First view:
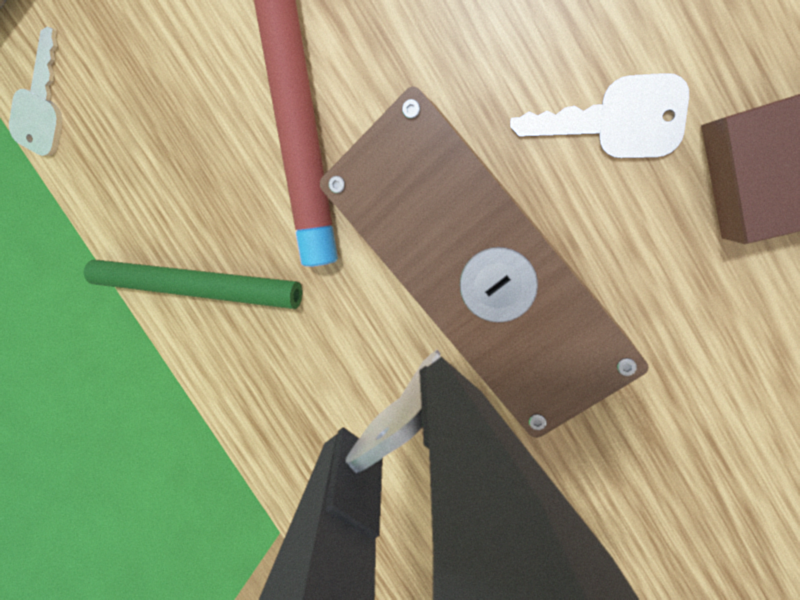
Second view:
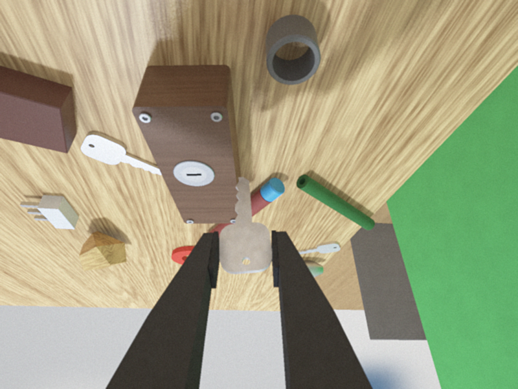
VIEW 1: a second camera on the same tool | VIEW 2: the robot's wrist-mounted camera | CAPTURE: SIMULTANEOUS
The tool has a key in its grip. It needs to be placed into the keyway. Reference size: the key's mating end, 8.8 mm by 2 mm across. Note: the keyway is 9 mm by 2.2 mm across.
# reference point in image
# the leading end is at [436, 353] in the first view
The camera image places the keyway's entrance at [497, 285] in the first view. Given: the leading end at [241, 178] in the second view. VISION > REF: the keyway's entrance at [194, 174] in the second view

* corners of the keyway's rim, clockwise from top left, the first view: [484, 291], [506, 274], [511, 279], [488, 297]
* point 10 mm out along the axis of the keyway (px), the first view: [496, 292]
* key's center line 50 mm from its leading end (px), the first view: [386, 439]
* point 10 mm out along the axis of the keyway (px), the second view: [192, 188]
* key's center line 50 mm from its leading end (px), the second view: [246, 262]
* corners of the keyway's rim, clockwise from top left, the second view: [186, 173], [201, 173], [201, 175], [186, 175]
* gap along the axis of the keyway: 6.4 mm
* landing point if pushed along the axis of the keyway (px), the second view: [241, 169]
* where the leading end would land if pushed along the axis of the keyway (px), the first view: [439, 347]
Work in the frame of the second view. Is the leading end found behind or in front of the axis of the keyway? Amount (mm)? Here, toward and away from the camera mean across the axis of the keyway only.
in front, 9.3 mm
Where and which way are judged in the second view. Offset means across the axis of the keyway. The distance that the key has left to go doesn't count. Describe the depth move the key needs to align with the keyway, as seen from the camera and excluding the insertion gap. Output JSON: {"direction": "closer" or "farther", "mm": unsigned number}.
{"direction": "farther", "mm": 9.3}
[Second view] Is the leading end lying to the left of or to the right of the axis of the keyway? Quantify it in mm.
right, 27.3 mm
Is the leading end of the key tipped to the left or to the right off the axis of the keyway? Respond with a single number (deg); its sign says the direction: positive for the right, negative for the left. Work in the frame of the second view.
-4.1
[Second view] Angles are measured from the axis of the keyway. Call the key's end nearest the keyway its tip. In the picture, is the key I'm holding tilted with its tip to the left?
Yes
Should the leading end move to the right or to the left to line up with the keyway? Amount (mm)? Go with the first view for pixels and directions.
right, 10.7 mm
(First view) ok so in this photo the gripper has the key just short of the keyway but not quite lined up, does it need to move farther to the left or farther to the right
farther to the right
